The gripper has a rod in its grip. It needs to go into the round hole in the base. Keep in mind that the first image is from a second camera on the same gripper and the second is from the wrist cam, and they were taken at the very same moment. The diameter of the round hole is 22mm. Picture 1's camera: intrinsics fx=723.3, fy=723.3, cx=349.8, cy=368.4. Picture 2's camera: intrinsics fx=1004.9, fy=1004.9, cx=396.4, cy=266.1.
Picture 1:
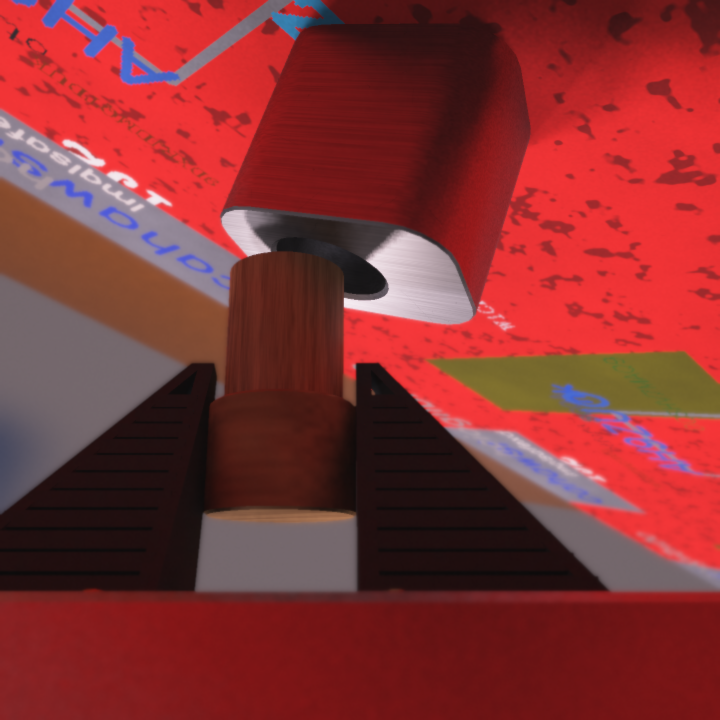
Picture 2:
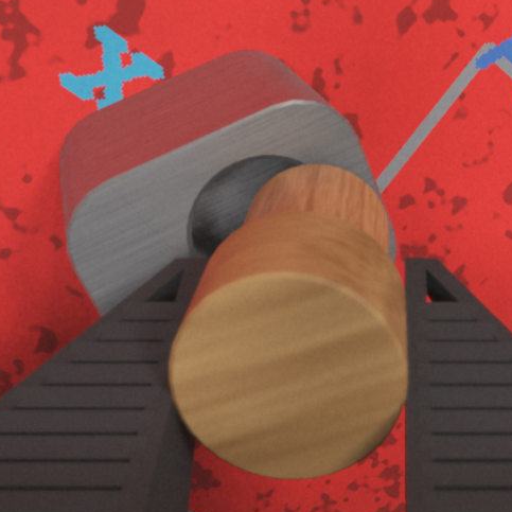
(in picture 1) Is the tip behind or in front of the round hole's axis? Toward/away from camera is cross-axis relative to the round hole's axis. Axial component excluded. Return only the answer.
Behind
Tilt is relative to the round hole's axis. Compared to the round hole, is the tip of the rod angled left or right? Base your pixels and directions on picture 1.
Left.
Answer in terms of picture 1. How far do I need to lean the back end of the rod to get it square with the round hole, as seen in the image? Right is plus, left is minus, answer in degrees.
-18°
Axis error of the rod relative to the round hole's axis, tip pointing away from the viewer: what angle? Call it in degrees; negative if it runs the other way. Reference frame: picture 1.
4
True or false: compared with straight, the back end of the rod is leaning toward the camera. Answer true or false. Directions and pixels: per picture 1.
true
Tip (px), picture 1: (287, 276)
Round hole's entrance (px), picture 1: (329, 270)
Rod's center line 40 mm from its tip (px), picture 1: (281, 488)
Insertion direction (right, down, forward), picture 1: [0.32, -0.91, 0.27]
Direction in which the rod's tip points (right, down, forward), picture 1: [0.00, -0.96, 0.29]
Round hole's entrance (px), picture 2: (265, 230)
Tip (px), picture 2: (317, 232)
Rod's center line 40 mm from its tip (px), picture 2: (292, 361)
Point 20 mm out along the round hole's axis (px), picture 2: (296, 281)
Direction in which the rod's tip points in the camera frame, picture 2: [0.00, -0.40, 0.92]
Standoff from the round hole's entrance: 3.6 mm
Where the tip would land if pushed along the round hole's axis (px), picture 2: (311, 224)
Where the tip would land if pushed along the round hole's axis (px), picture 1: (293, 260)
